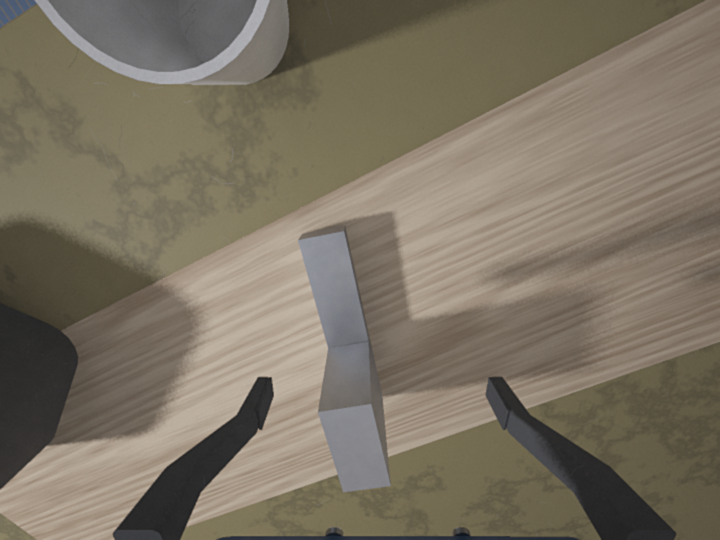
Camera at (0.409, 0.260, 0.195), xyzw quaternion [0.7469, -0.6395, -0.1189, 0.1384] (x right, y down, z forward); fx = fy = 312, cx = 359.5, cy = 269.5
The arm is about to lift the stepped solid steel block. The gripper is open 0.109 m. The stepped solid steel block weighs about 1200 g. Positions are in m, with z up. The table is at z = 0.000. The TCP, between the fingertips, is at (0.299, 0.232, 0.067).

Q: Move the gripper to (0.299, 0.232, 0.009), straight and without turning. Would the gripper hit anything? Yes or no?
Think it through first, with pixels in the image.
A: Path of the gripper's tip: (379, 386) to (374, 326)
Height above the table: 0.067 m to 0.009 m
Nothing is in the way.
Answer: No

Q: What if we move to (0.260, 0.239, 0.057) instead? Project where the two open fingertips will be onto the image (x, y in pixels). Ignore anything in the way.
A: (263, 425) and (449, 425)

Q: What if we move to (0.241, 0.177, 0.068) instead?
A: (362, 478) and (549, 478)

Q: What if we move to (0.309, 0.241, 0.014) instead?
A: (281, 315) and (447, 315)

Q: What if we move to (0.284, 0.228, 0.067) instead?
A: (280, 409) and (486, 409)

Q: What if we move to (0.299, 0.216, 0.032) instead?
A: (314, 349) and (490, 349)

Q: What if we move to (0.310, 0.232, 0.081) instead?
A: (266, 387) and (505, 387)

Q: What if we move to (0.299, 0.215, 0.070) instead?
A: (306, 394) and (522, 394)
